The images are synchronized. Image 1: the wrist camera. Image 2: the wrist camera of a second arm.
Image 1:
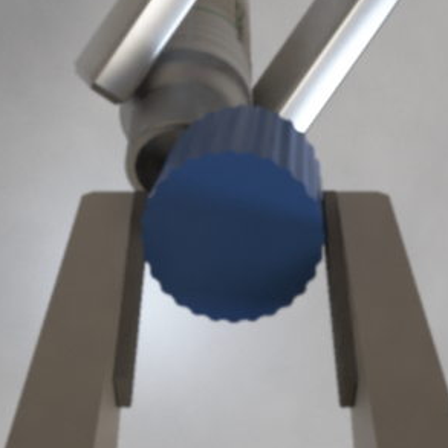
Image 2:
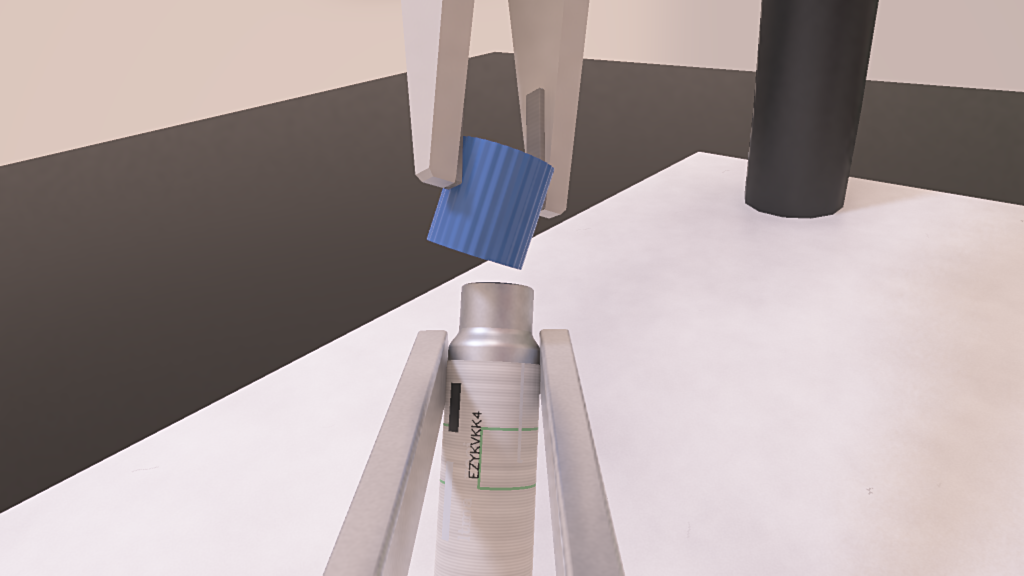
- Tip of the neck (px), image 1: (181, 168)
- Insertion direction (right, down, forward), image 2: [-0.05, 0.99, -0.15]
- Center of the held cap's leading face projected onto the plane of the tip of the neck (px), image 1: (243, 156)
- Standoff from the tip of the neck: 6.2 mm
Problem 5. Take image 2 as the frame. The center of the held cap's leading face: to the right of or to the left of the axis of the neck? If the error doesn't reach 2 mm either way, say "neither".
Left
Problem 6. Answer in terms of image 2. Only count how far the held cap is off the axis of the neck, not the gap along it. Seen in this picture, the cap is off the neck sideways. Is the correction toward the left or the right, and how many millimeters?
Toward the right, 5.9 mm
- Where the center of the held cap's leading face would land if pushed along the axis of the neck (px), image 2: (472, 281)
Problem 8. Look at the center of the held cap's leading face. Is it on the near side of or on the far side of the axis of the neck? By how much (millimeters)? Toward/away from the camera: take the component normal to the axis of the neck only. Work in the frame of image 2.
7.7 mm to the near side
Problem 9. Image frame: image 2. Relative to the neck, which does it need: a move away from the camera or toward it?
away
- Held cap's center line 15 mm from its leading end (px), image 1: (236, 214)
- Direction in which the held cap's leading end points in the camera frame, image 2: [-0.31, 0.95, 0.06]
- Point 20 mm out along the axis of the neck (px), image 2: (502, 207)
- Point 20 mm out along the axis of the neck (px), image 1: (174, 254)
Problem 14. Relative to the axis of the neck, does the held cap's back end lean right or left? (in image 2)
Right
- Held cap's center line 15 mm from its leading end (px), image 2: (494, 192)
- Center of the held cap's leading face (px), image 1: (243, 180)
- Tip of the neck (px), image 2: (497, 287)
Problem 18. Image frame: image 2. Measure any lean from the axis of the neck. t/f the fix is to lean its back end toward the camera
false
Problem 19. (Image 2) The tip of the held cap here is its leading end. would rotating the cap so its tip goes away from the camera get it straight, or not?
no
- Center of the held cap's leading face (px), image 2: (474, 254)
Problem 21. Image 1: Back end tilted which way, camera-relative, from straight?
Toward the camera.
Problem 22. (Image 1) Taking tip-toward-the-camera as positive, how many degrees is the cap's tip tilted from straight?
-19.0 degrees
